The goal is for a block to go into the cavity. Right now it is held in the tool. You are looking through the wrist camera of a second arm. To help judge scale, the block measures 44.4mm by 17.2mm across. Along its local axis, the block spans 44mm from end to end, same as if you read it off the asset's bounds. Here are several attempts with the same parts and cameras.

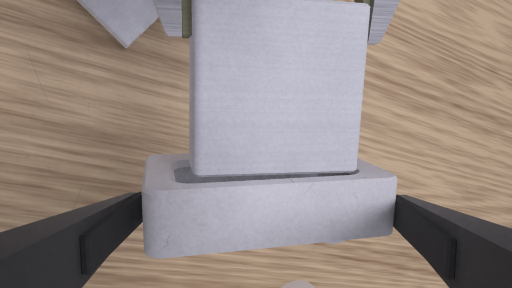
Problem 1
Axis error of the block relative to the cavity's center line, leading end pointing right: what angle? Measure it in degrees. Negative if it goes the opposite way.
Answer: -0.9
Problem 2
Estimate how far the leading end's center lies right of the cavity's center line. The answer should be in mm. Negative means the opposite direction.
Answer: 2.6
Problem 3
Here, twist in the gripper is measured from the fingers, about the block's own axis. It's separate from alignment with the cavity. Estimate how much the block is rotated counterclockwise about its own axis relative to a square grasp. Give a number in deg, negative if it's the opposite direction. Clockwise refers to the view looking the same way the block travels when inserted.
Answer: 0.0
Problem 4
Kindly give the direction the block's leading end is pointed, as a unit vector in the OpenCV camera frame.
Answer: [-0.03, 0.98, 0.18]

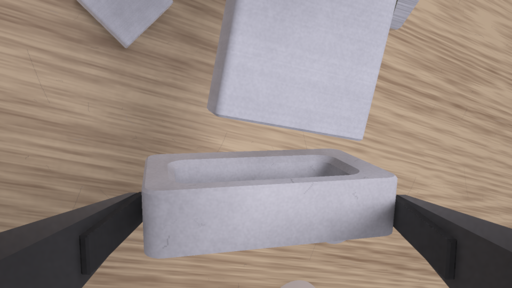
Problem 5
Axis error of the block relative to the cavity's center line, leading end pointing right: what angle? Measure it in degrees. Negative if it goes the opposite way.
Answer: -10.1
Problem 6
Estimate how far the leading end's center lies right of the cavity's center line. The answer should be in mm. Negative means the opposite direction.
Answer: 5.9
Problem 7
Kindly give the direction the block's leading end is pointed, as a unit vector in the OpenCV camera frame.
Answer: [-0.20, 0.97, 0.14]

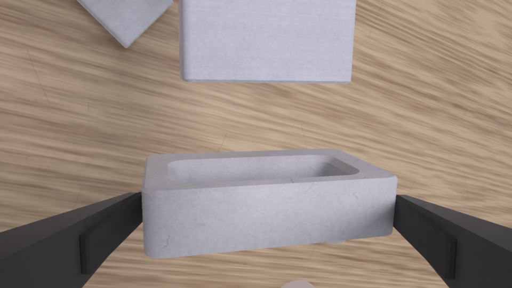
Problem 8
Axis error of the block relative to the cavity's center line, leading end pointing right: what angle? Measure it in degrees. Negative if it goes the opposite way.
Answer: 0.0
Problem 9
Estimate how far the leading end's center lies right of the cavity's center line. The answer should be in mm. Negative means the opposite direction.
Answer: 0.0
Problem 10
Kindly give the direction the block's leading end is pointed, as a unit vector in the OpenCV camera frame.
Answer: [-0.02, 0.98, 0.19]

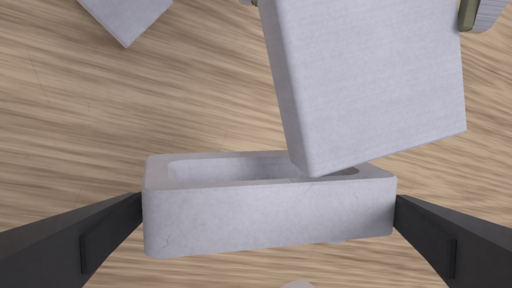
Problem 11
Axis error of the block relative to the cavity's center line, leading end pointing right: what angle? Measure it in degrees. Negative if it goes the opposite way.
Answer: 12.7
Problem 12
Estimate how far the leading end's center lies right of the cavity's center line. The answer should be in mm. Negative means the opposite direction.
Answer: 30.5
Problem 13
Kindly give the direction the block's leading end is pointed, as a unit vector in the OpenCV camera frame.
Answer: [0.22, 0.94, 0.26]

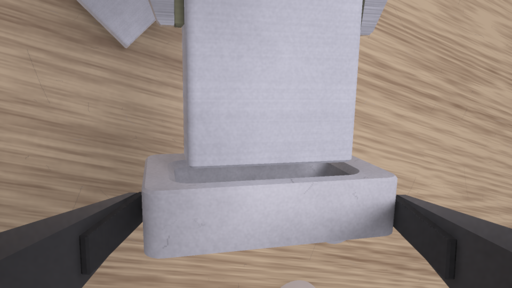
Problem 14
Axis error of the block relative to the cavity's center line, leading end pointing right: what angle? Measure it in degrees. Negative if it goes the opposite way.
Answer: 0.0
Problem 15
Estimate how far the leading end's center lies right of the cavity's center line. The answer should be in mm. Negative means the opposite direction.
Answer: 1.2
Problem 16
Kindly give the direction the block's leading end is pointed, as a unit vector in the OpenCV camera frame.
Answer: [-0.02, 0.98, 0.19]

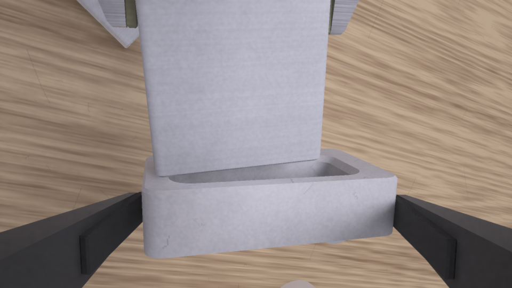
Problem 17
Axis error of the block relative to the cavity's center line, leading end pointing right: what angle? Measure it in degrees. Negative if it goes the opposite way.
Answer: 1.3
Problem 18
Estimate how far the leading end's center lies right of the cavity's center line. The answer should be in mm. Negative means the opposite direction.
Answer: -7.3
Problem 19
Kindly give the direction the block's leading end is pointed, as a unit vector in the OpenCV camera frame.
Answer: [0.00, 0.93, 0.38]

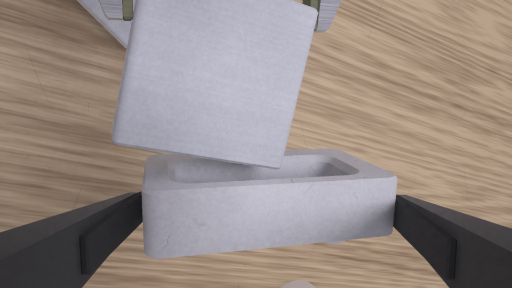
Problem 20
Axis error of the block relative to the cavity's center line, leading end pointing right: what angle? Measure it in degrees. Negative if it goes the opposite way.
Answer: -12.1
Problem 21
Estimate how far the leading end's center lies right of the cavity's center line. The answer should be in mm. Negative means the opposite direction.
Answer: -17.9
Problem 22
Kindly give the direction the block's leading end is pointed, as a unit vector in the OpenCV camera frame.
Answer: [-0.22, 0.97, 0.12]

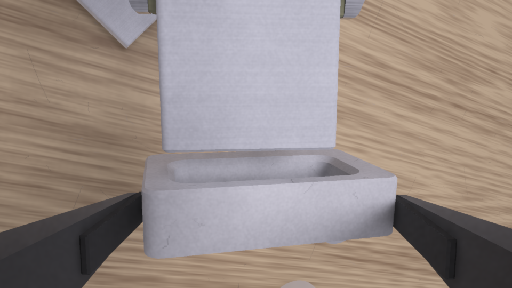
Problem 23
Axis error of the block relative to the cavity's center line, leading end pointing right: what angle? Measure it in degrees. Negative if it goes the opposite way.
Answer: 1.2
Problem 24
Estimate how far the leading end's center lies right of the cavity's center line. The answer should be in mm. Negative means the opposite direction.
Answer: -3.9
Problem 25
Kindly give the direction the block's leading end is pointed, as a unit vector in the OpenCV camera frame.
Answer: [0.00, 0.99, 0.16]
